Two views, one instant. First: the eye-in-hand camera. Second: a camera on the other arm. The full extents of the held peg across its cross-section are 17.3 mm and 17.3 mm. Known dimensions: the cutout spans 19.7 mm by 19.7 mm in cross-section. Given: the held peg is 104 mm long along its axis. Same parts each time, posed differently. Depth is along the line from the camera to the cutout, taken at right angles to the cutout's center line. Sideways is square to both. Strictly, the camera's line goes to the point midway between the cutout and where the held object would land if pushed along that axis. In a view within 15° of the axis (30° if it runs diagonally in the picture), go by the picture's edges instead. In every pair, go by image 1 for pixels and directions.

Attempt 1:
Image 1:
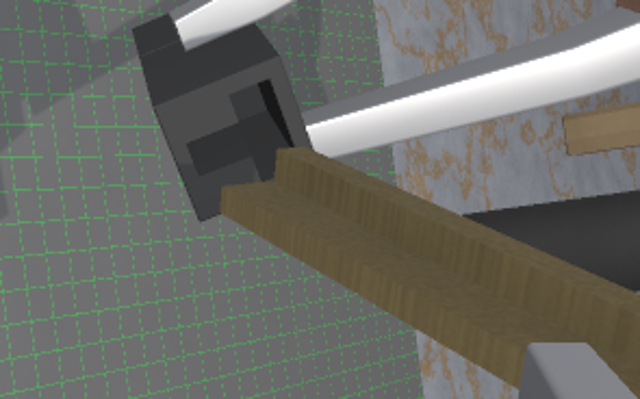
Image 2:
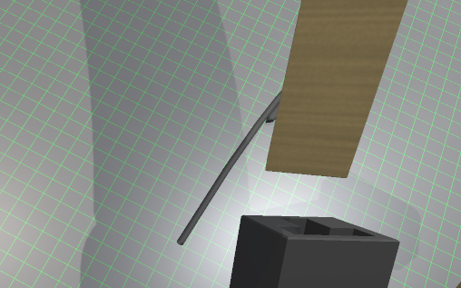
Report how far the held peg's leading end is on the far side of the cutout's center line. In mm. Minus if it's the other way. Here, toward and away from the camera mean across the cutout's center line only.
+5
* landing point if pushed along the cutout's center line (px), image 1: [246, 165]

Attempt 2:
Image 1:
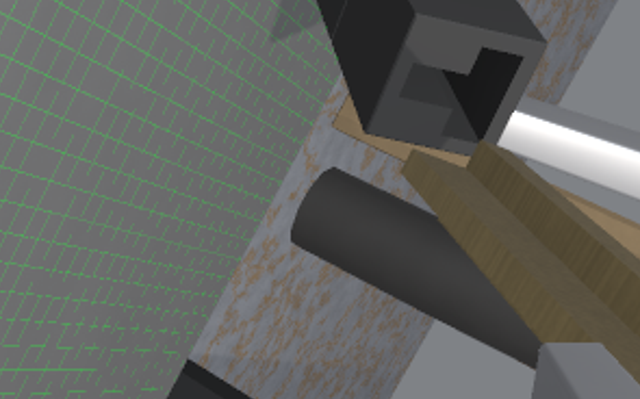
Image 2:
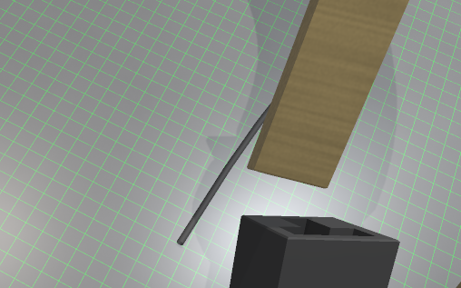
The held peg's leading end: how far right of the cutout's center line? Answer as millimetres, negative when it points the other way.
-8
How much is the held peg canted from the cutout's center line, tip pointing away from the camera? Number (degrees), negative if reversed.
+9
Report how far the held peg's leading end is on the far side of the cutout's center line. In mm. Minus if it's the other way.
+9
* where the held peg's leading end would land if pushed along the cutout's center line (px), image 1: [431, 142]
